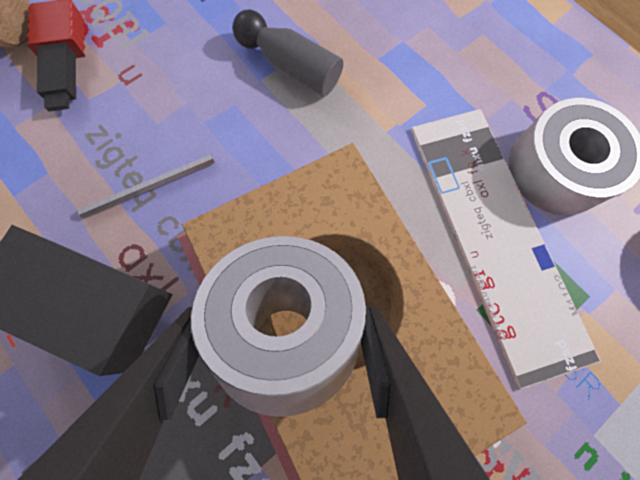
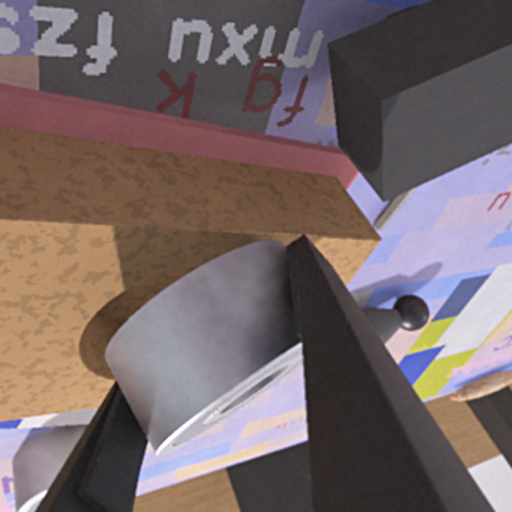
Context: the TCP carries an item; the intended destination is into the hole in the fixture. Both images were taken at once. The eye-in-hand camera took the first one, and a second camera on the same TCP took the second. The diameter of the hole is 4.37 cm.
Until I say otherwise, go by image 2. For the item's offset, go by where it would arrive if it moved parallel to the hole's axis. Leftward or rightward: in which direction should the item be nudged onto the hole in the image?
Leftward
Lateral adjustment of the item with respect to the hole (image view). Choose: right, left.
Left
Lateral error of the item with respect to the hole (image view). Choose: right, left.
Right
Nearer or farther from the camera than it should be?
nearer
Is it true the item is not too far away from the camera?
Yes
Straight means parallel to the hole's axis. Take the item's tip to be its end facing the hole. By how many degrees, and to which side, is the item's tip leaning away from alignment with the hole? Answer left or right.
11.2 degrees, left
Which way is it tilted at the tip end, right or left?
left
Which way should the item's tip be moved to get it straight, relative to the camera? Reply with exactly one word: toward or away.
away
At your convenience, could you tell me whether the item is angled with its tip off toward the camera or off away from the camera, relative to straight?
Toward
